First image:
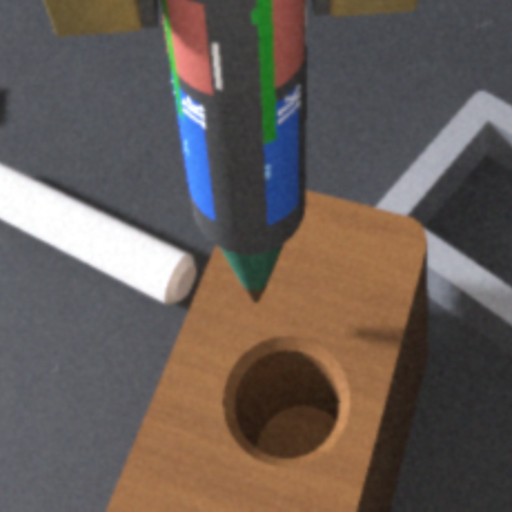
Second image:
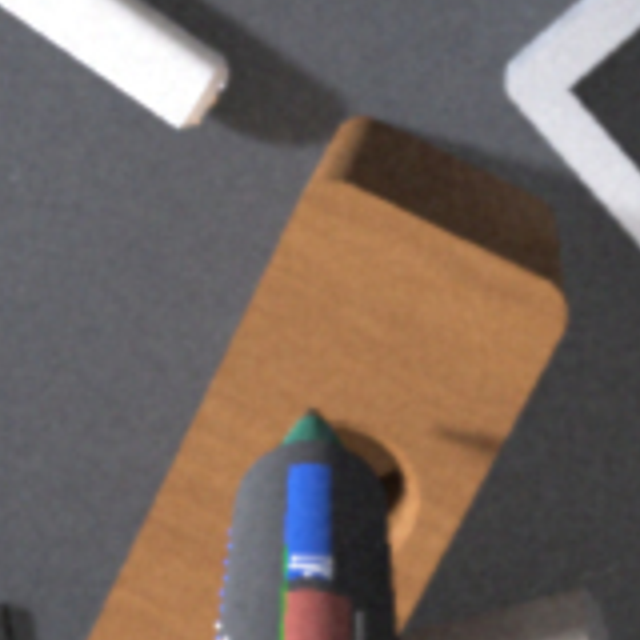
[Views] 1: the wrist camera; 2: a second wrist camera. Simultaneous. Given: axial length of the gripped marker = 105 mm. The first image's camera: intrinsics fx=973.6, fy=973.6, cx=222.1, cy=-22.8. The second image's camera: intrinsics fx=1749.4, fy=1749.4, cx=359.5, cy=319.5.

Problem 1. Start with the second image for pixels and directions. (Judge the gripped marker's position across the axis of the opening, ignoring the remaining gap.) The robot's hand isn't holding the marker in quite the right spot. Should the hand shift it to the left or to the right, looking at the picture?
It should shift it to the right.
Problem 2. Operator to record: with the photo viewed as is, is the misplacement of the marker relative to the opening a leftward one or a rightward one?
Leftward
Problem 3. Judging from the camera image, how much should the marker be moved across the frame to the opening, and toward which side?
6.4 mm toward the right
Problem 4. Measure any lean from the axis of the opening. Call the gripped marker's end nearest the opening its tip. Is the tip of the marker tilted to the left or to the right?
The tip is tilted to the left.
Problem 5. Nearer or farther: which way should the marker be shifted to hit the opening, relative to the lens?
Farther
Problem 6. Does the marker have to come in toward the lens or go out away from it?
out
